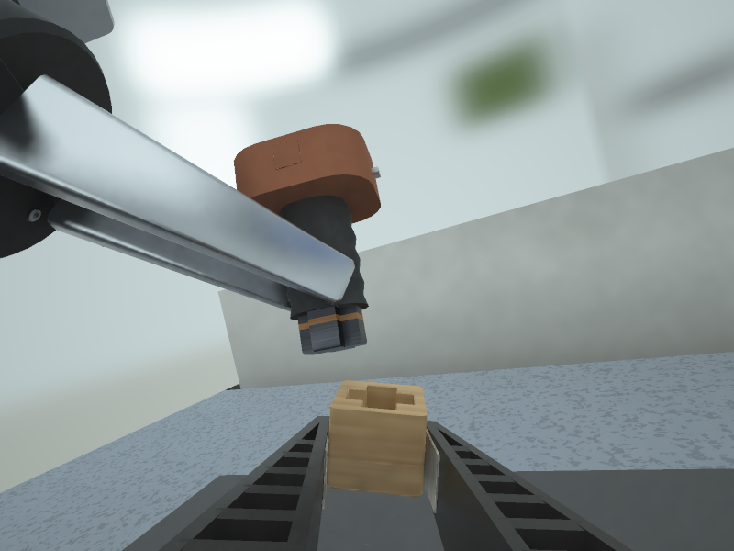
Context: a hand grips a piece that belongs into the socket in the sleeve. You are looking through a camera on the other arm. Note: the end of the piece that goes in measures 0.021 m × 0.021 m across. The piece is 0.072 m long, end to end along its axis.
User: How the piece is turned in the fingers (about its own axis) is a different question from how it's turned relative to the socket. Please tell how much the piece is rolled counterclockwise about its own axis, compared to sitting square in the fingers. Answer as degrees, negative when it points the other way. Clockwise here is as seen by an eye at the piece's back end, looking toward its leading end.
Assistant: -30
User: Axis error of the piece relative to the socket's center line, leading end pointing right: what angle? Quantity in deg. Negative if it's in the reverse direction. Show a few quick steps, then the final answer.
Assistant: Leading end at [335, 349]
50 mm back along its center line: [315, 217]
If it were straight, that would be at [343, 205]
The difference has a component of 31.6 px left
At about 2.77 px/mm, that's 31.6 / 2.77 = 11.4 mm
Its back end leans asin(11.4 / 50) = 13° that way, so its leading end points right
So: 13
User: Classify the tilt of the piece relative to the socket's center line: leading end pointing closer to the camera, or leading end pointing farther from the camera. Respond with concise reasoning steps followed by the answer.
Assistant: If it were straight, the piece would be seen about 78° from end-on
It's seen about 94° from end-on
Its back end leans 94 - 78 = 16° farther from the camera, so its leading end points closer to the camera
So: closer
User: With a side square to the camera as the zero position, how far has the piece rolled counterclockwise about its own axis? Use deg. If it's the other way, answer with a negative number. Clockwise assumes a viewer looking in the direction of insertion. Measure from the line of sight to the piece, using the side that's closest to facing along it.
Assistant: -16
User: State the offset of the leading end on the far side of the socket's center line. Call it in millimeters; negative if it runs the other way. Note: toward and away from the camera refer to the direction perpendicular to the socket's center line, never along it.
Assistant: 8.4
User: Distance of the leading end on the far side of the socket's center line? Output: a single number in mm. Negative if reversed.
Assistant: 8.4
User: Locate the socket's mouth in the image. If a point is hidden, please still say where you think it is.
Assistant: [380, 396]
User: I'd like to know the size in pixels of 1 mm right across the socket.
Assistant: 3.1
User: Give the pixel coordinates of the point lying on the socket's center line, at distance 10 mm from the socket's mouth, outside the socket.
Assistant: [382, 365]
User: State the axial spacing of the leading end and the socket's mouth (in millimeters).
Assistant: 12.5
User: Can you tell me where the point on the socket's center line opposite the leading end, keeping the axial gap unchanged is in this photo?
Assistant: [382, 357]
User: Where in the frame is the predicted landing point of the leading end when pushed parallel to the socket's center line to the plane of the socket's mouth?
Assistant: [333, 385]
